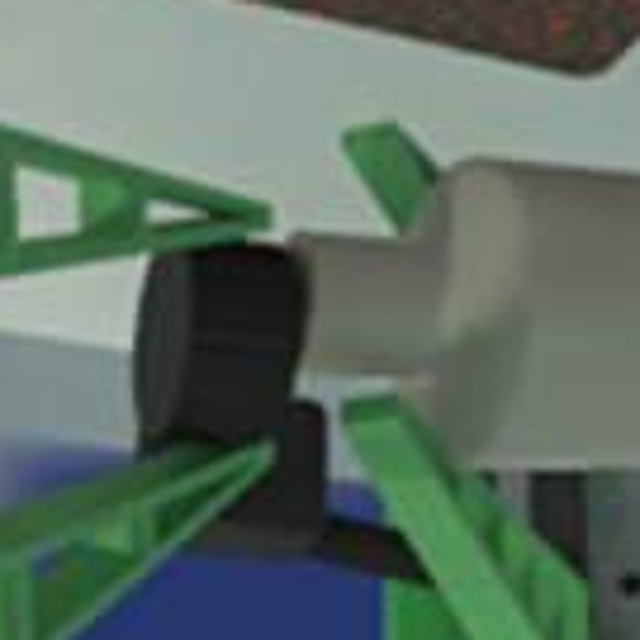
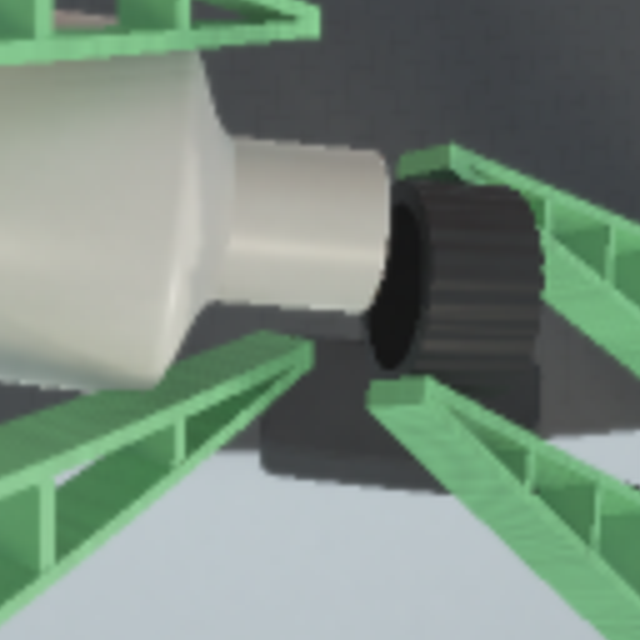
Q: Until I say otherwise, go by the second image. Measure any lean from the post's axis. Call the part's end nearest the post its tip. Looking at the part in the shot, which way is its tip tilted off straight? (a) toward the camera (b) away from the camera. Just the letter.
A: a
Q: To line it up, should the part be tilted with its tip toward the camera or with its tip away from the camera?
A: Tilt it 4° with its tip away from the camera.
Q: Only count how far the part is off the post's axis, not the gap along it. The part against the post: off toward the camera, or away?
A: away
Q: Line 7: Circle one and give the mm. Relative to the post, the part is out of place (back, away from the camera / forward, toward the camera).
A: Back, away from the camera, 2.3 mm
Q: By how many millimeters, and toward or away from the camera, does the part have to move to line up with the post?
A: 2.3 mm toward the camera.
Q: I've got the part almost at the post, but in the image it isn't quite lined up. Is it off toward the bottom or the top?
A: bottom
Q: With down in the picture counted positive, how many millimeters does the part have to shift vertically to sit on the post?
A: -6.0 mm
